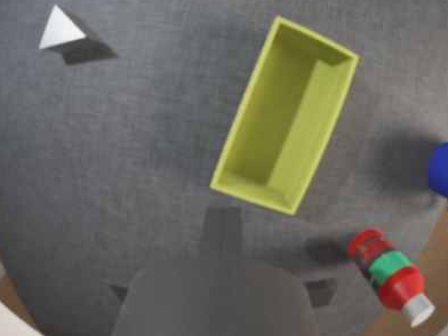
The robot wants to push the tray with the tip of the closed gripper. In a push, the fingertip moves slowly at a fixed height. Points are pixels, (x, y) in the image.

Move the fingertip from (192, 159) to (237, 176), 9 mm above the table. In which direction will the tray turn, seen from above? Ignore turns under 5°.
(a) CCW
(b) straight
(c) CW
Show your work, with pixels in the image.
In the image, it goes mostly right.
The center of mass is at (281, 116).
The push's line passes below the center of mass.
Pushing right, below the center of mass, turns it counterclockwise.
Answer: a
